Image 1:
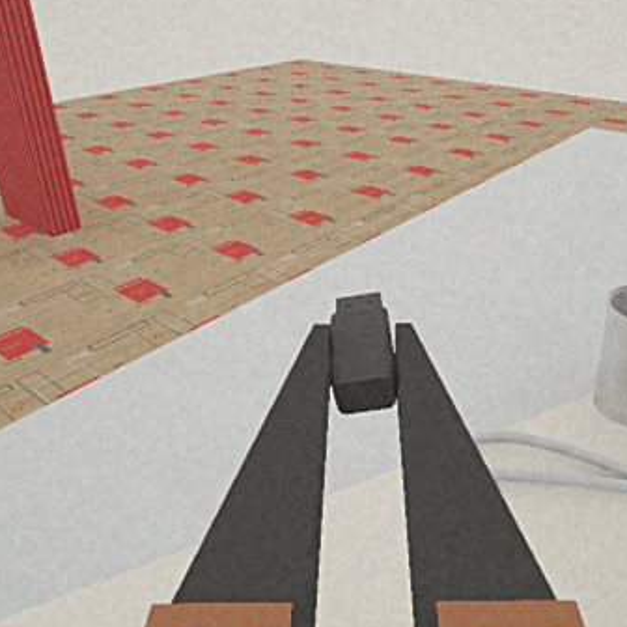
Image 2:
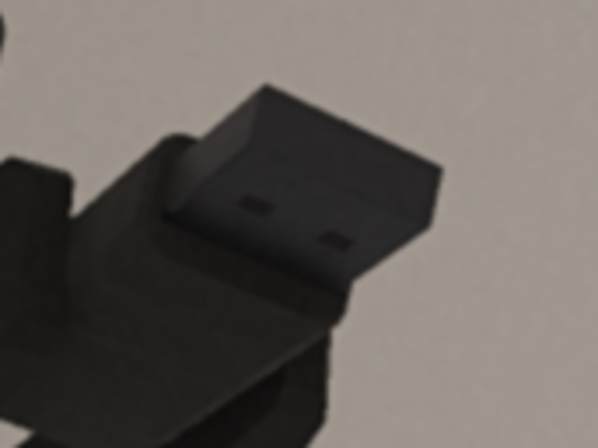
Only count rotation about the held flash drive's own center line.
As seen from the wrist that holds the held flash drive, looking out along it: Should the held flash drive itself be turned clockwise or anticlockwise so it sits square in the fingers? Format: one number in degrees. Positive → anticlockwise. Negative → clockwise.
-8
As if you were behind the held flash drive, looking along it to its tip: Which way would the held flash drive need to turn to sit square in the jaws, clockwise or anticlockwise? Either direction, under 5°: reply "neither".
clockwise
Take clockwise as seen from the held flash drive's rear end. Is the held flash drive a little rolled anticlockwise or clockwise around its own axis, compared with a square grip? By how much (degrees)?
anticlockwise, 8°
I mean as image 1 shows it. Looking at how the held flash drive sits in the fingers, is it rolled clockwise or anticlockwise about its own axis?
anticlockwise
